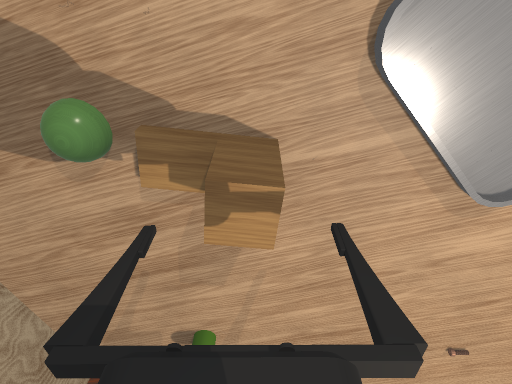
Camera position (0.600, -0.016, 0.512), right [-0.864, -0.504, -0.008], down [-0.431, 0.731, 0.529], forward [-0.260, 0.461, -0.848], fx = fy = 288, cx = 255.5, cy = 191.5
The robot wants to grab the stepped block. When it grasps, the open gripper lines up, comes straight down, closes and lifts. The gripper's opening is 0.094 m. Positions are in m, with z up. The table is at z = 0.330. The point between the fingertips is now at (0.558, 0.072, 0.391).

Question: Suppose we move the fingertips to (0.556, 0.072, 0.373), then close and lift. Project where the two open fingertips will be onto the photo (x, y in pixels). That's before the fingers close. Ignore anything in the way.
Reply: (168, 209) and (327, 207)

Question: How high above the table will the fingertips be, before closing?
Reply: 0.043 m

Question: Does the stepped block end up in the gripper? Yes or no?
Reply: Yes
